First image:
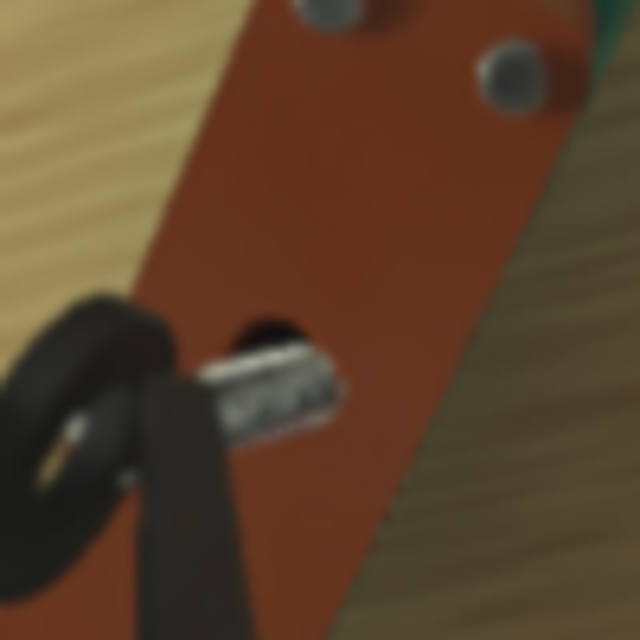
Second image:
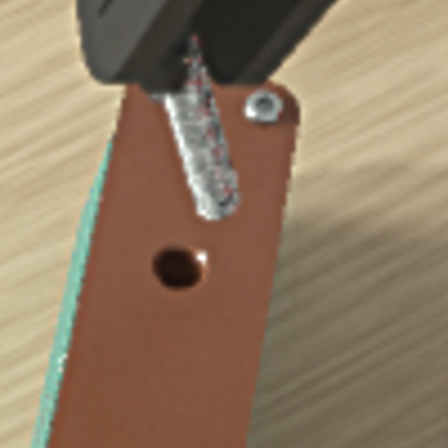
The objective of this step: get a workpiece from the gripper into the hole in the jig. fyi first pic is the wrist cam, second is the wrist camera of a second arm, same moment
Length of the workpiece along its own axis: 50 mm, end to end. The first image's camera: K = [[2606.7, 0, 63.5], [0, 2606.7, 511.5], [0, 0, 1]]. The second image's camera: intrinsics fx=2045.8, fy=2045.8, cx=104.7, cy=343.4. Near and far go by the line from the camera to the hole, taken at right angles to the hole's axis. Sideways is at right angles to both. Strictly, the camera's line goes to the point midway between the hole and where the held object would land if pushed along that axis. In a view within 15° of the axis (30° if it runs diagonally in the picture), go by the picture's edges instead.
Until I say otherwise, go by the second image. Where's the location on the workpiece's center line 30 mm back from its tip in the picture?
[179, 61]
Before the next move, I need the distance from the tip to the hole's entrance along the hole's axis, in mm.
13.6 mm
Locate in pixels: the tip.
[218, 202]
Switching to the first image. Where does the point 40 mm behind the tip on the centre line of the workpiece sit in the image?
[59, 452]
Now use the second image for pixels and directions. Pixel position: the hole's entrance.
[180, 266]
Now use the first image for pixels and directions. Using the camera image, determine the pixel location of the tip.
[306, 387]
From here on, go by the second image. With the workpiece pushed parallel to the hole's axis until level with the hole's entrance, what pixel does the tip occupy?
[204, 250]
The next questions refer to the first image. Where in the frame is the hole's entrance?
[275, 361]
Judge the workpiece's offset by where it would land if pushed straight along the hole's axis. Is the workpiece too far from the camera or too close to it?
Too close to the camera, by 3.4 mm.
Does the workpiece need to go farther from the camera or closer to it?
Farther from the camera, by 3.4 mm.
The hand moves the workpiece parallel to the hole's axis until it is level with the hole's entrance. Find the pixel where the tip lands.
[326, 338]
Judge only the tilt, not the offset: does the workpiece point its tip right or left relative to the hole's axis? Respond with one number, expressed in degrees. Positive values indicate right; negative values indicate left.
18
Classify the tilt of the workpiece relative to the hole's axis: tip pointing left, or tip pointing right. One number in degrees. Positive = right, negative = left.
18
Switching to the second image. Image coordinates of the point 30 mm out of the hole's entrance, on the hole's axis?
[210, 156]
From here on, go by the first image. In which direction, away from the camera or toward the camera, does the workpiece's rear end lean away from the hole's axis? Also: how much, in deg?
Toward, 3°
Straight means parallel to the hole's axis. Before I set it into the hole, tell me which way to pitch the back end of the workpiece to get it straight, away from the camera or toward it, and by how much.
Away from the camera by 3°
